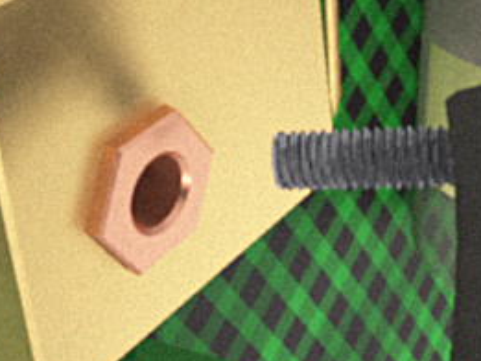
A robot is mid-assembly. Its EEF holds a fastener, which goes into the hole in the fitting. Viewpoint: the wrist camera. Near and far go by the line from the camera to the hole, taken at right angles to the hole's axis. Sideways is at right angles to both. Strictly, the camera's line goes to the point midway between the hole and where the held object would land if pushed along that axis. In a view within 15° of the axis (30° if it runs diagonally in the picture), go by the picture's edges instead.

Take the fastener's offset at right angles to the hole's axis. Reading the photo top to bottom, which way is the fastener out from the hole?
Toward the top

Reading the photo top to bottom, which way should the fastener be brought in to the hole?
Toward the bottom

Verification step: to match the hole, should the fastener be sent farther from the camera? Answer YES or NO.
NO

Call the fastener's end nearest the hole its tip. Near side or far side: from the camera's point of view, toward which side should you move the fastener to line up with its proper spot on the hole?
Near side

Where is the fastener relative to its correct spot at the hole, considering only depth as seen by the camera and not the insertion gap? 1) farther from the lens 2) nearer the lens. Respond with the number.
1

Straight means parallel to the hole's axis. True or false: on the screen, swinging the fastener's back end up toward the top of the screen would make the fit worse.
True

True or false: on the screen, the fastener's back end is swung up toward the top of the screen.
True

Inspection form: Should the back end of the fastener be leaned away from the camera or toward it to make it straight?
The back end should be leaned 16° toward the camera.
